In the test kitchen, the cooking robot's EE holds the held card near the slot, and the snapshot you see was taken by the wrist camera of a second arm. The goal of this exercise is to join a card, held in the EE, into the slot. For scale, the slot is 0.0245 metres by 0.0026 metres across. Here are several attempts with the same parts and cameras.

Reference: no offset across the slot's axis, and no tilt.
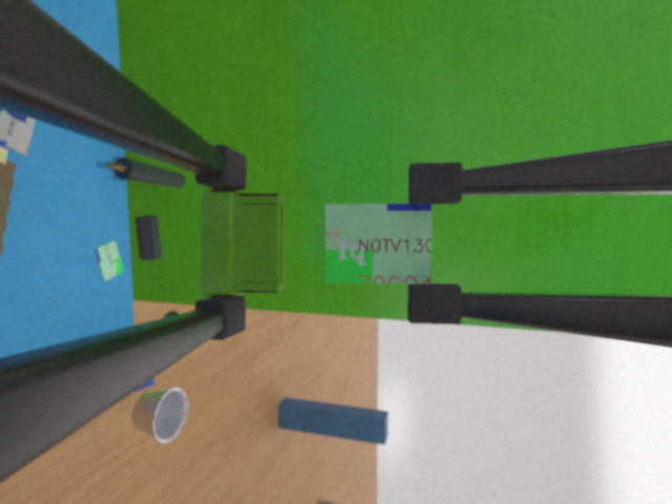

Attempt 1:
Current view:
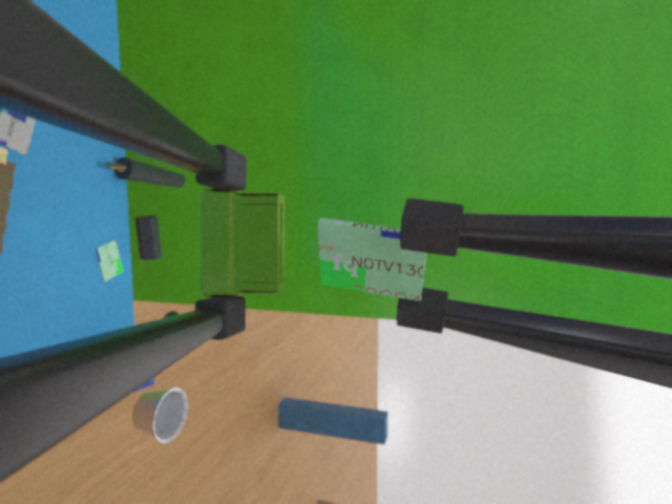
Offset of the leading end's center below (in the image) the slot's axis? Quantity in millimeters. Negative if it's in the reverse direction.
2.8

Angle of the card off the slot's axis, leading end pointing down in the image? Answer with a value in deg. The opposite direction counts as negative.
-8

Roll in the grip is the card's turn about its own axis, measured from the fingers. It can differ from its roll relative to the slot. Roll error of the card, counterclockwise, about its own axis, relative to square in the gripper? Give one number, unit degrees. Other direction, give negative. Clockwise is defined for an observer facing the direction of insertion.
-10

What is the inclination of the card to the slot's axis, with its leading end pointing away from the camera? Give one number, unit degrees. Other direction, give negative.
7
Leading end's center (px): (320, 252)
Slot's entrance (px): (281, 243)
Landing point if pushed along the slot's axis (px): (281, 252)
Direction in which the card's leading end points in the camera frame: [-0.96, -0.14, 0.23]

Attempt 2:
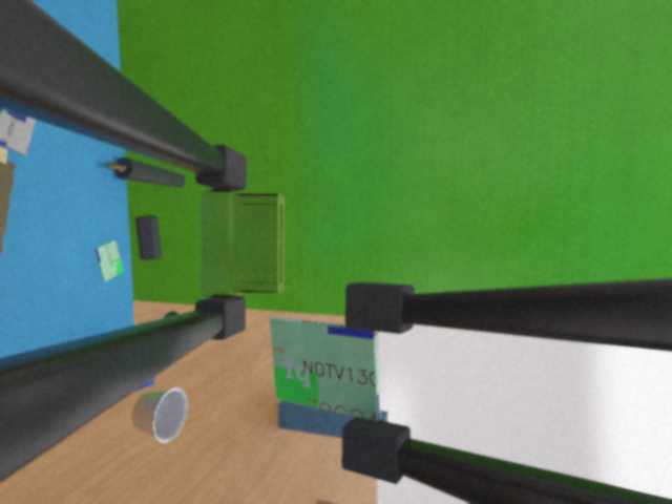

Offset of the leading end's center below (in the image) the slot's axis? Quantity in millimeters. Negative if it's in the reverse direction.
34.1

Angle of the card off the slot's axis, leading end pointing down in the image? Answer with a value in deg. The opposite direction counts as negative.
-3

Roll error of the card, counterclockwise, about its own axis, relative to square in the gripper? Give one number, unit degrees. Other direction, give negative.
10

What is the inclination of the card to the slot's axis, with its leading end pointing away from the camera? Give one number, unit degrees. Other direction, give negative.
22
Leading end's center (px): (274, 357)
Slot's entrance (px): (281, 243)
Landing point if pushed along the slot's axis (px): (271, 357)
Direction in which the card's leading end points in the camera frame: [-0.88, -0.02, 0.48]

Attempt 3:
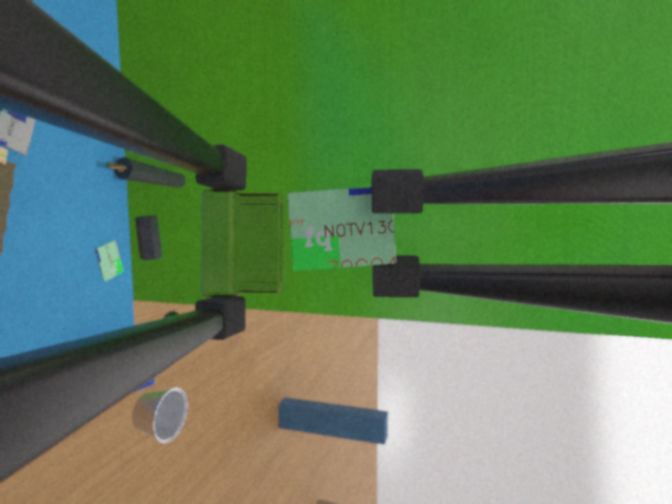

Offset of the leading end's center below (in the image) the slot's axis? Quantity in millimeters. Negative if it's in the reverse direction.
-3.4

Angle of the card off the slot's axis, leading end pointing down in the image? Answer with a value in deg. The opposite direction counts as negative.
4

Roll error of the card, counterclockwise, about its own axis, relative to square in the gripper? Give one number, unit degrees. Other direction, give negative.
-22

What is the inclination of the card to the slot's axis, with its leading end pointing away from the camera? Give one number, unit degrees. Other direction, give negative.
-8
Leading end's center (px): (290, 232)
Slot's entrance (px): (281, 243)
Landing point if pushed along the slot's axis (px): (280, 232)
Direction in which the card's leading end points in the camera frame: [-1.00, 0.08, -0.02]

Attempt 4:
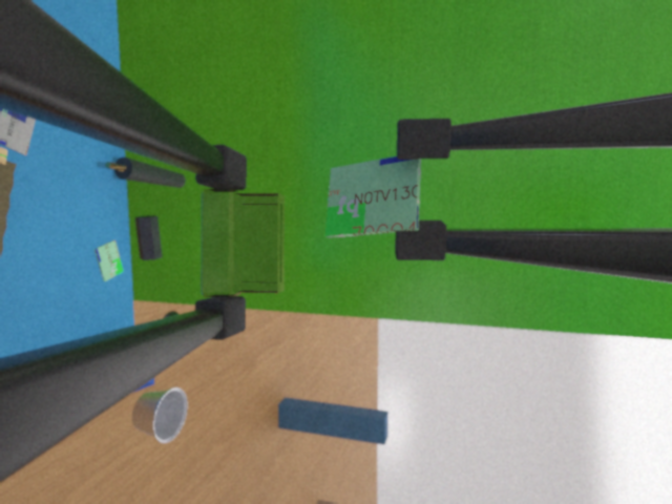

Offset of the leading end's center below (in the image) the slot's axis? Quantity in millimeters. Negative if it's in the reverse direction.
-13.1

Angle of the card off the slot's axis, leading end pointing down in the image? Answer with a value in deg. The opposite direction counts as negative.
5

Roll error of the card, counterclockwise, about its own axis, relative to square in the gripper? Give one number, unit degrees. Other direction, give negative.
-25

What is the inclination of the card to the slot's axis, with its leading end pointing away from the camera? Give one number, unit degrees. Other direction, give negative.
26
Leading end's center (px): (329, 202)
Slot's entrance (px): (281, 243)
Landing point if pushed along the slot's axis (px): (290, 203)
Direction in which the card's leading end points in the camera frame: [-0.84, 0.05, 0.54]

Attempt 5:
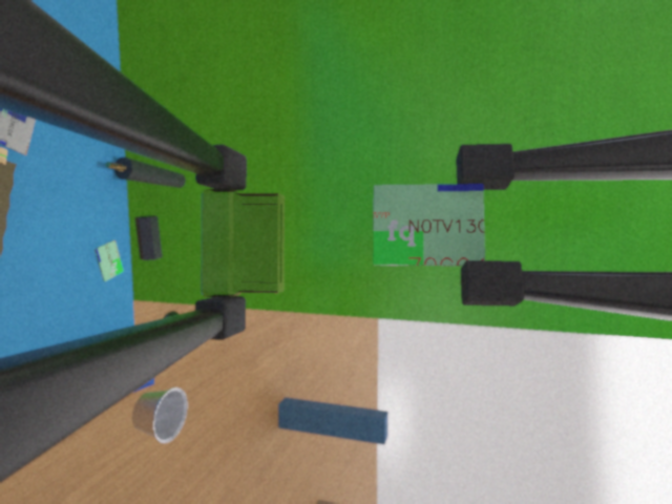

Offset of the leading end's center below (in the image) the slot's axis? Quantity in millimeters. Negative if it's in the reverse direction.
-5.6

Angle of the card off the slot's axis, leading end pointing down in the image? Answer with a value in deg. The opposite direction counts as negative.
0

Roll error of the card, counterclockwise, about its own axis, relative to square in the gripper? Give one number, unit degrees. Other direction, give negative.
8

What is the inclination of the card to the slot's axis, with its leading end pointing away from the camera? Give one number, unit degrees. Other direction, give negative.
0
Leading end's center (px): (373, 225)
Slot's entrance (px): (281, 243)
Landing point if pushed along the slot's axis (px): (279, 225)
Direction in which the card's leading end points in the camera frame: [-0.99, -0.01, 0.12]
